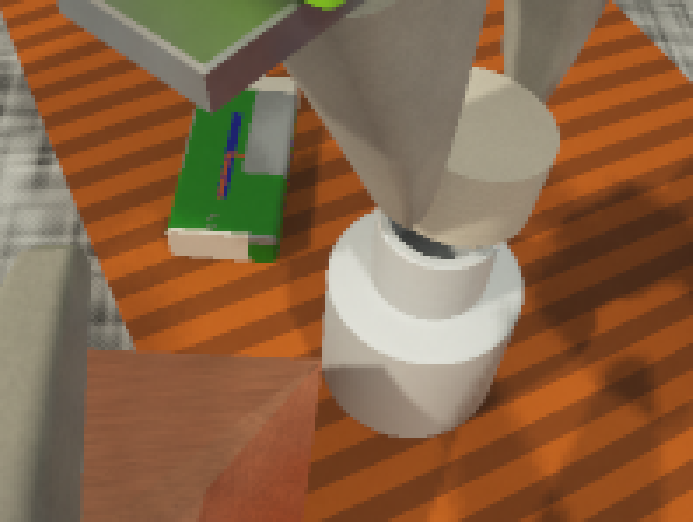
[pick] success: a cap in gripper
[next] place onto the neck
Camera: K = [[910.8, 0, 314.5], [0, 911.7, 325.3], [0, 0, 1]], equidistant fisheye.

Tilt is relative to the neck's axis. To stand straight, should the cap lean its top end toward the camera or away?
toward

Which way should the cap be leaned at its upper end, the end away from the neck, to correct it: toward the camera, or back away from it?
Toward the camera

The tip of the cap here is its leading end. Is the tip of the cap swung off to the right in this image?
No.

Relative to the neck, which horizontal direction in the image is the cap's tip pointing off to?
Left

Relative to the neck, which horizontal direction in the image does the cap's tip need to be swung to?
Right

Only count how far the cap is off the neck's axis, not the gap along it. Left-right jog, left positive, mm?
1.5 mm

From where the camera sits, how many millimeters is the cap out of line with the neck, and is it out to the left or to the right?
1.5 mm, to the right
